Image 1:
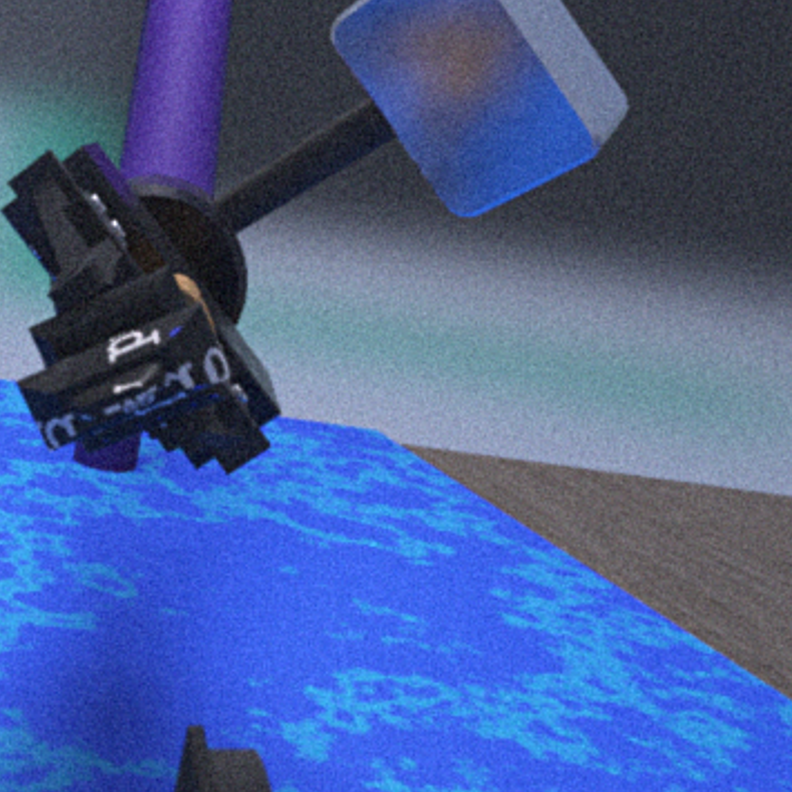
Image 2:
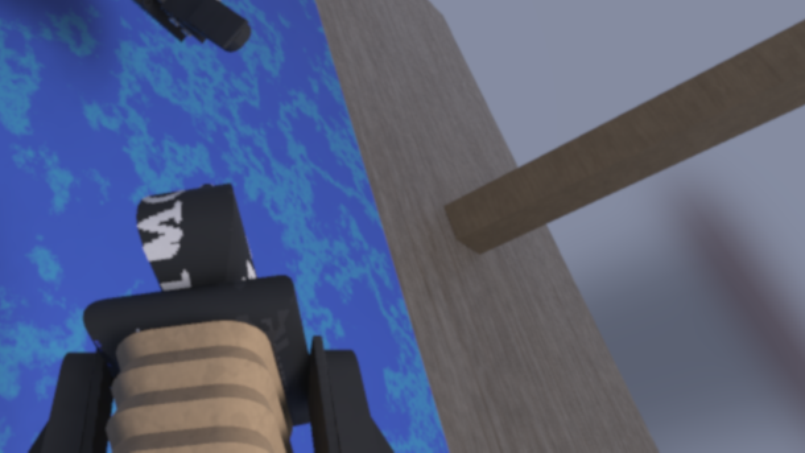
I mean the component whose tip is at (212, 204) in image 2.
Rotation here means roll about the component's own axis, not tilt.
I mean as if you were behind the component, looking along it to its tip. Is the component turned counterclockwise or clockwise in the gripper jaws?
Counterclockwise
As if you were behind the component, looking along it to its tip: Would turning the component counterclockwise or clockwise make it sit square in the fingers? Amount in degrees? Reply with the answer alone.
12.2° clockwise
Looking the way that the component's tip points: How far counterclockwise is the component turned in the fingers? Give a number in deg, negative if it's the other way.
12.2
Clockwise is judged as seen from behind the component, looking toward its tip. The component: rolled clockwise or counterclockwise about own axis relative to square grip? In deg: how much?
12.2° counterclockwise
